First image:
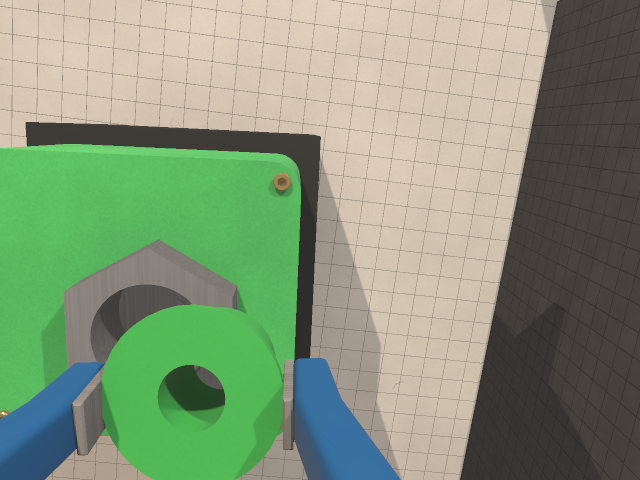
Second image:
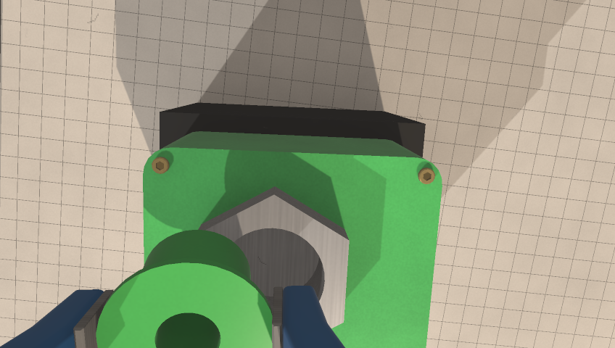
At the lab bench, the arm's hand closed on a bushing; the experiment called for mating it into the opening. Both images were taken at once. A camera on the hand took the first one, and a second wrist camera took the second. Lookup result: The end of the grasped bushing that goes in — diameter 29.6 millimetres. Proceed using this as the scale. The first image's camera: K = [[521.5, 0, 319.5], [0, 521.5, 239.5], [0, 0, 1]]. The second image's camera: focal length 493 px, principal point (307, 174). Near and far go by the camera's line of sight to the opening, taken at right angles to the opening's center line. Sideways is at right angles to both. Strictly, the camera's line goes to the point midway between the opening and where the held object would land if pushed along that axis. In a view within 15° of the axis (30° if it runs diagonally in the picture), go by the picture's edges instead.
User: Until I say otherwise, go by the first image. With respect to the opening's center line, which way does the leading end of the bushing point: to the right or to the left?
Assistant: right
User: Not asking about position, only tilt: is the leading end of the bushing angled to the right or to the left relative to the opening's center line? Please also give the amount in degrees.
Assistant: right, 8 deg
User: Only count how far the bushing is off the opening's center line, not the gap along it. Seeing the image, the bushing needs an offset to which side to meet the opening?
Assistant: The left
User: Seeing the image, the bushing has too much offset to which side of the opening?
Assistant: The right
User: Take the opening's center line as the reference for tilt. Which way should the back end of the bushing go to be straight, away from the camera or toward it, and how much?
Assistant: Away from the camera, 5 degrees.
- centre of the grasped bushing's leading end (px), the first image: (220, 362)
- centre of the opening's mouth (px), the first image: (149, 340)
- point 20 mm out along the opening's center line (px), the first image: (126, 373)
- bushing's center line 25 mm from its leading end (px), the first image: (194, 395)
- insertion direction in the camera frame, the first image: [-0.04, -0.21, 0.98]
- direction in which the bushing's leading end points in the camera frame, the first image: [0.04, -0.06, 1.00]
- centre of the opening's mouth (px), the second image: (271, 279)
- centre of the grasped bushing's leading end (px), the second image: (197, 277)
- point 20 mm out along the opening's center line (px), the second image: (268, 310)
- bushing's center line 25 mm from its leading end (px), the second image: (188, 334)
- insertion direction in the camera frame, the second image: [-0.04, -0.19, 0.98]
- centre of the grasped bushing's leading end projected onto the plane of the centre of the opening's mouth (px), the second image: (201, 268)
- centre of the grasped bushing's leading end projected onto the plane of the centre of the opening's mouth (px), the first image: (224, 351)
